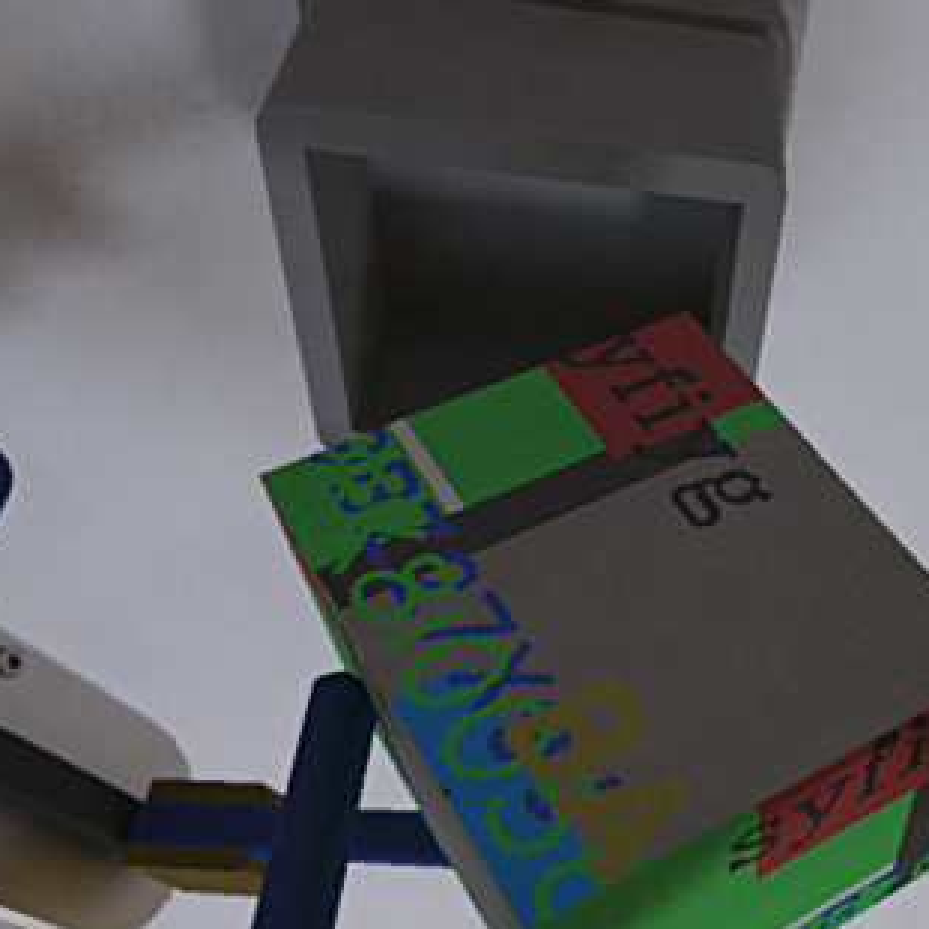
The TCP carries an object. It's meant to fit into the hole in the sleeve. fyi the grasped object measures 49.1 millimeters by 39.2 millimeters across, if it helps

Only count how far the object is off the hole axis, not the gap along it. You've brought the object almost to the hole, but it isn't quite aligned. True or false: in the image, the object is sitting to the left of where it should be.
False
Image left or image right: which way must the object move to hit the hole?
Image left
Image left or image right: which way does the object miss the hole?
Image right
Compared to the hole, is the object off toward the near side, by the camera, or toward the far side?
Toward the near side, 7.4 mm.
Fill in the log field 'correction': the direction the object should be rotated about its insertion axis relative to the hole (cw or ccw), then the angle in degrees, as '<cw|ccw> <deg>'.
cw 7
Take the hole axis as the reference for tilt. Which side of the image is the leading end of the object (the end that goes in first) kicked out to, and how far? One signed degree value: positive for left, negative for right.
32°
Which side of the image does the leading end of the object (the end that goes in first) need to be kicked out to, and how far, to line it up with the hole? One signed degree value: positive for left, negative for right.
-32°
